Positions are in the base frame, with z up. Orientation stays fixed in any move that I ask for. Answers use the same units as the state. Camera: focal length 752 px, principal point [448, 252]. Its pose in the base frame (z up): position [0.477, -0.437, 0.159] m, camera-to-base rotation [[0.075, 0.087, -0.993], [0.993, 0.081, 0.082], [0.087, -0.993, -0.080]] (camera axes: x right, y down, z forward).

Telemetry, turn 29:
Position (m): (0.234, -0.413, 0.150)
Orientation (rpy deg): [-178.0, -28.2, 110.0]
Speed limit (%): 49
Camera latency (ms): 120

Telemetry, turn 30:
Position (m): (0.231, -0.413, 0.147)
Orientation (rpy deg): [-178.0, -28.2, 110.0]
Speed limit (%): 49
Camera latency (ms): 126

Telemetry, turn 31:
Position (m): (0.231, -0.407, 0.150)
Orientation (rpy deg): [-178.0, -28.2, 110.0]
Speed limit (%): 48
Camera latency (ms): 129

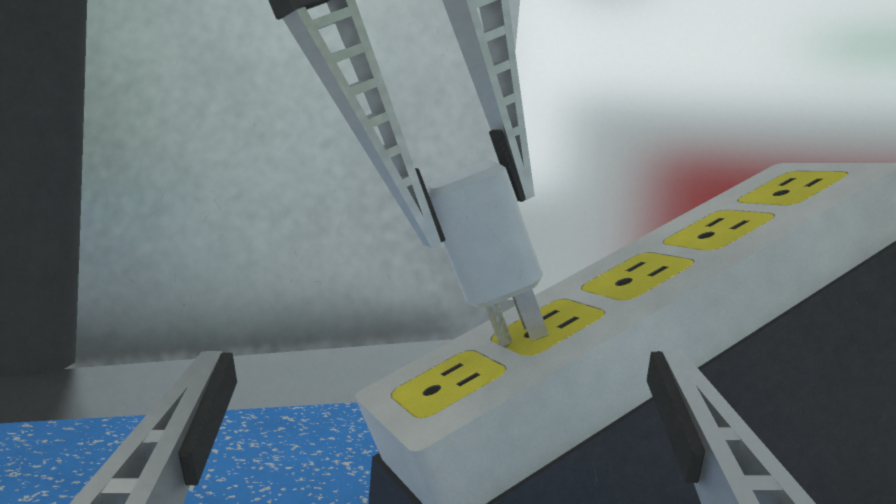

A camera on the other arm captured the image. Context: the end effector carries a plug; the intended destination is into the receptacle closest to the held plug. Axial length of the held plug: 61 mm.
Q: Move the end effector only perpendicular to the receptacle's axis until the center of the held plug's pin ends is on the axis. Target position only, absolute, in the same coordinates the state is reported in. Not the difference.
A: (0.228, -0.399, 0.155)
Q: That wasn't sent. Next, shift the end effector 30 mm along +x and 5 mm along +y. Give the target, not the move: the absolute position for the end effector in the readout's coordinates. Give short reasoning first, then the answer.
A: Now at (0.231, -0.407, 0.150)
Move by (0.030, 0.005, 0.000)
x: 0.231 + 0.030 = 0.261
y: -0.407 + 0.005 = -0.402
z: 0.150 + 0.000 = 0.150
Final answer: (0.261, -0.402, 0.150)
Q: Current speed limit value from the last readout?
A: 48%
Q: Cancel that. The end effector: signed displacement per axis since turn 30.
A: (0.000, 0.006, 0.003)
